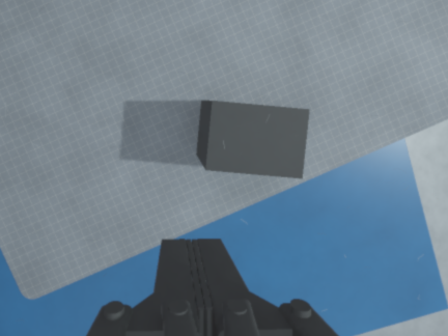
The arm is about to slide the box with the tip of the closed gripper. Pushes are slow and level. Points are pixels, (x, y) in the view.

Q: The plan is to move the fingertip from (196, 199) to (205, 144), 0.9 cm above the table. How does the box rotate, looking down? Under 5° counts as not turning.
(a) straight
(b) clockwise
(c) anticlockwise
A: b
